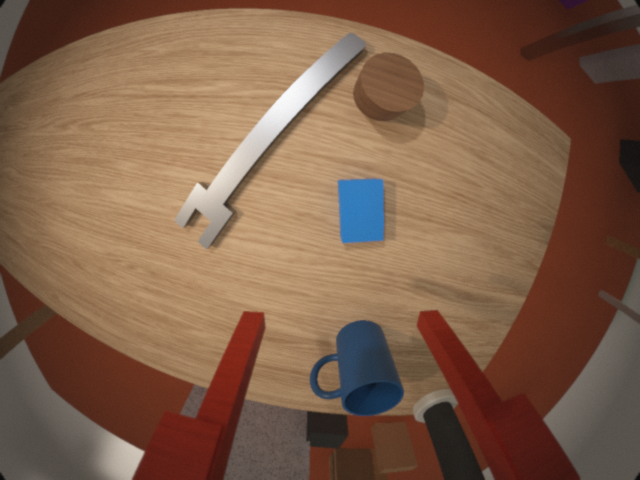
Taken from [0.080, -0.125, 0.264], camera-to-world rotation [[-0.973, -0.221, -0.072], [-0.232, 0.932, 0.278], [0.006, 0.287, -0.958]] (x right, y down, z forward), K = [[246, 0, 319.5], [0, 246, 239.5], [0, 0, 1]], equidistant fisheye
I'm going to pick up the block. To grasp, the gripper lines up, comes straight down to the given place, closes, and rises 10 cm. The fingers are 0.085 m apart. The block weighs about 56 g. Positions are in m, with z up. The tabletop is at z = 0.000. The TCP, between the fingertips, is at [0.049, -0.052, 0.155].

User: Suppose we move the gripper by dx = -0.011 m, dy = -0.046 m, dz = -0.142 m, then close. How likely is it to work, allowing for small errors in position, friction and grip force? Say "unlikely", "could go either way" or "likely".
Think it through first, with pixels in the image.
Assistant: Open fingertips: [310, 202] and [391, 205]
Their height above the table: 0.013 m
Way in: clear.
The fingers overlap it by 0.009 m from their tips.
Width at the pads: 0.044 m
Once gripped, the pads press on it about 5° from head-on.
Weight: about 56 g
Center of mass: [360, 209], 0.006 m horizontally from the middle of where it's gripped
The pads can hold that.
Answer: likely

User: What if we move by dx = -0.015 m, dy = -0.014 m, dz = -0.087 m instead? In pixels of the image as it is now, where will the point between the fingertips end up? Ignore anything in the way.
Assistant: [355, 250]

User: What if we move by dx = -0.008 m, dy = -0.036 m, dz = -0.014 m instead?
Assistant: [372, 255]

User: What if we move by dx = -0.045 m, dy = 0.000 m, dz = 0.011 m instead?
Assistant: [423, 342]

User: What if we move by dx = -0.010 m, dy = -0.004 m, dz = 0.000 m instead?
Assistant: [364, 317]

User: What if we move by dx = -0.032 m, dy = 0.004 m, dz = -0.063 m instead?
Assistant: [374, 285]

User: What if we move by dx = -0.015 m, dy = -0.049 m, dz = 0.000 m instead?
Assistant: [401, 243]

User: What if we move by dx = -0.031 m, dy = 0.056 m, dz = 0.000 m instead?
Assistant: [364, 390]
